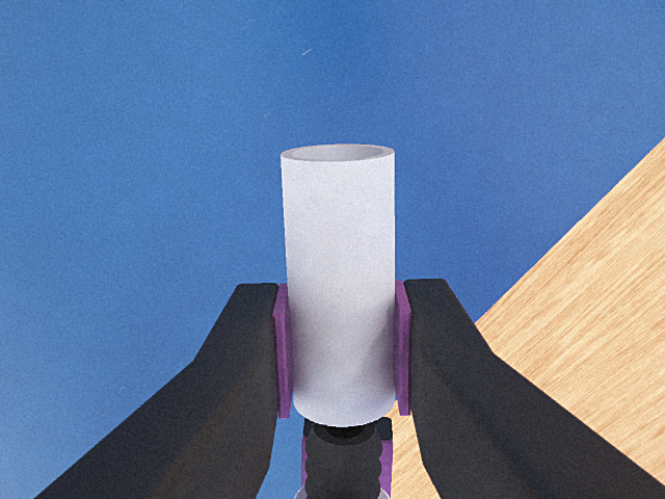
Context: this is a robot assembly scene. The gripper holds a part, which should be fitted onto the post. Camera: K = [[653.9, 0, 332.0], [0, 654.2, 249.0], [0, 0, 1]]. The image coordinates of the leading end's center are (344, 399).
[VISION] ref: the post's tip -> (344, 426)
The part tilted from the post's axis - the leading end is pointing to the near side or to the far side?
Near side
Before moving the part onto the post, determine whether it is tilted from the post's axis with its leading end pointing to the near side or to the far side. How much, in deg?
2.5 degrees to the near side
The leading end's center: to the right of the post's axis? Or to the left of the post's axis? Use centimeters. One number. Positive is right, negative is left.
-0.01
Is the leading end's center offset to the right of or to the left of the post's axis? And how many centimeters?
0.01 cm left
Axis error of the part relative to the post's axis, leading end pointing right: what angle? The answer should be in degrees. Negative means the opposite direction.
2.6
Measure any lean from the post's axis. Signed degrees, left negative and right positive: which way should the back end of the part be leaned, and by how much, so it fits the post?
+2.6°
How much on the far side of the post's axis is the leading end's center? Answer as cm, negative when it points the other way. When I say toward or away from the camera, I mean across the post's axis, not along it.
-0.05
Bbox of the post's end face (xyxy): [313, 409, 374, 445]
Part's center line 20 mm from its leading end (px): (341, 300)
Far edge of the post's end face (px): (344, 409)
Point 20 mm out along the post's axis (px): (346, 332)
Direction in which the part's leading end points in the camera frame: [0.03, 0.96, 0.30]
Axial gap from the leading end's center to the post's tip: 0.63 cm
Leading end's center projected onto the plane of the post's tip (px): (343, 428)
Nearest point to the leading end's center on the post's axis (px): (344, 398)
